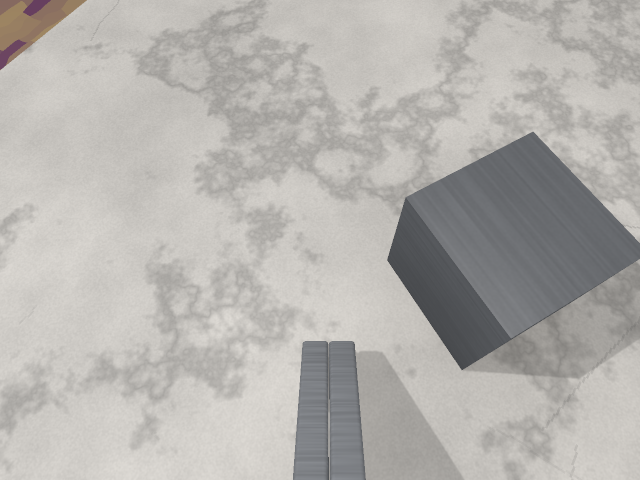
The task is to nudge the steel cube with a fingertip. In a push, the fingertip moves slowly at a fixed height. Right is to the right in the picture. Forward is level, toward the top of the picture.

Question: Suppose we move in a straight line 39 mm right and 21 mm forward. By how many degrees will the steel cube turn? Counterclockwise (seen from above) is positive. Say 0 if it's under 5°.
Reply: 0

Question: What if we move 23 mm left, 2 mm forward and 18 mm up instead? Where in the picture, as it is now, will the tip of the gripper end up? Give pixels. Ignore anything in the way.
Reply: (239, 334)
